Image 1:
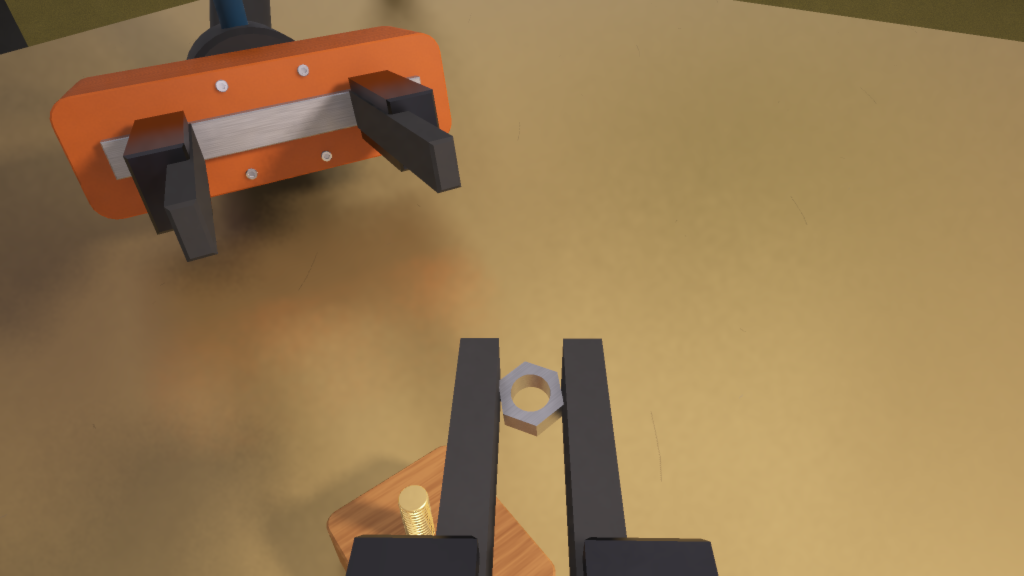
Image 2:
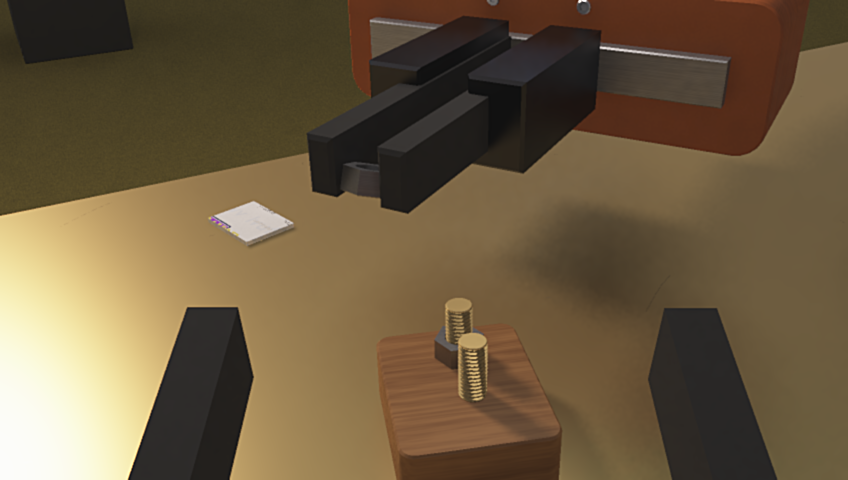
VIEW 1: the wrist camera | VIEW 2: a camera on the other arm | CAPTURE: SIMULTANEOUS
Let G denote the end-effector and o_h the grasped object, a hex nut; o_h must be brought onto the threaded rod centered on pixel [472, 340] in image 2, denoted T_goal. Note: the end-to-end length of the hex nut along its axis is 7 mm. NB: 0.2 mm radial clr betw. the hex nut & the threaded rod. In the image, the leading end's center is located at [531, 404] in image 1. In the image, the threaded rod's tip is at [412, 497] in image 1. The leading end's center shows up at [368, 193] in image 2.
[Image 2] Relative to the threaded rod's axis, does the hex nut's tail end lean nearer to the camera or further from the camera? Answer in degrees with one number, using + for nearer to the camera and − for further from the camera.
-15
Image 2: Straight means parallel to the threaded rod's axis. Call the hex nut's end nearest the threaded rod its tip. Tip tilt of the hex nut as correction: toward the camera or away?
As correction, the tip should be tilted 15° away from the camera.
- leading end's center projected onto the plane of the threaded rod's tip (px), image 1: [531, 497]
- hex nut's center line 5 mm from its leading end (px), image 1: [530, 395]
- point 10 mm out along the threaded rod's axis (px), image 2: [473, 309]
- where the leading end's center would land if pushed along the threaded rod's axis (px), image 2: [375, 312]
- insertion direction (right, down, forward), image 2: [0.02, 0.88, 0.47]
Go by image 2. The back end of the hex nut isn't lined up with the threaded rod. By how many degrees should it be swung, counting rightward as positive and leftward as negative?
-10°
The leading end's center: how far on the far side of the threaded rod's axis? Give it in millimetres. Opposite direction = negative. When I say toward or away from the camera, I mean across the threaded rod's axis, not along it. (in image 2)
15.4
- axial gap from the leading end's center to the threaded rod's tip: 37.1 mm
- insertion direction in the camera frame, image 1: [0.02, 0.77, 0.64]
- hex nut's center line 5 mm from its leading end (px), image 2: [370, 174]
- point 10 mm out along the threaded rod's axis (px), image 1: [407, 475]
